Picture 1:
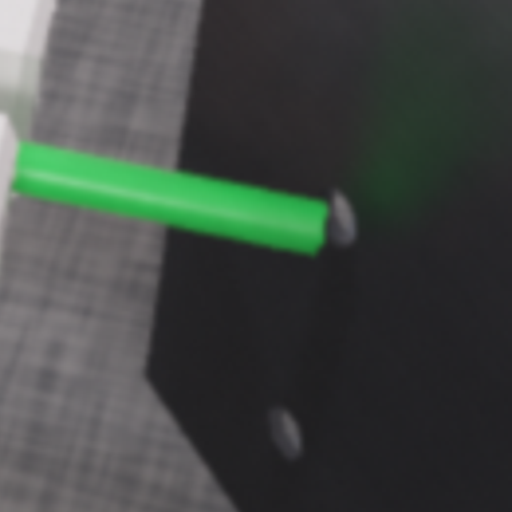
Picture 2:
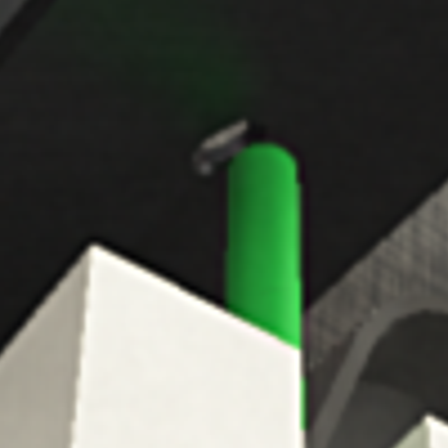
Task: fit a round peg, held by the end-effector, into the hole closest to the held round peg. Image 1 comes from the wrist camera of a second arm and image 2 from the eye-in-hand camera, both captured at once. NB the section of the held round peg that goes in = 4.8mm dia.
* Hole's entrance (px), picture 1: (335, 218)
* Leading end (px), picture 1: (321, 228)
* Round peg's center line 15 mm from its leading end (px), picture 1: (163, 196)
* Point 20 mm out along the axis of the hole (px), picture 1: (150, 281)
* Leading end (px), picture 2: (262, 169)
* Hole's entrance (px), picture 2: (229, 147)
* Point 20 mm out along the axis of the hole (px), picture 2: (360, 383)
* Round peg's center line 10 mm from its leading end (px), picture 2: (262, 260)
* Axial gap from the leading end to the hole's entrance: 3 mm
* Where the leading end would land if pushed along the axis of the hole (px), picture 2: (246, 141)
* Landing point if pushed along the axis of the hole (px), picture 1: (344, 221)

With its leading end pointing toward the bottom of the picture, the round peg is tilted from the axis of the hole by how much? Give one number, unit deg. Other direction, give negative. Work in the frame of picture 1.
31

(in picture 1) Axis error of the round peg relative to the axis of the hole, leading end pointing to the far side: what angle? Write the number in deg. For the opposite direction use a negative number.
-21

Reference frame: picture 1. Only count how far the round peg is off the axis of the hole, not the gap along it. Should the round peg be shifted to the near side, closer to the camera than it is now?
No

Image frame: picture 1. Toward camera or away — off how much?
1 mm toward the camera.

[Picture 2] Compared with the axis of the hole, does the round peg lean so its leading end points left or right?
Right

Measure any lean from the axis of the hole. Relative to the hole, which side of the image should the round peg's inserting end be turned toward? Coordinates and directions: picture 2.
Left
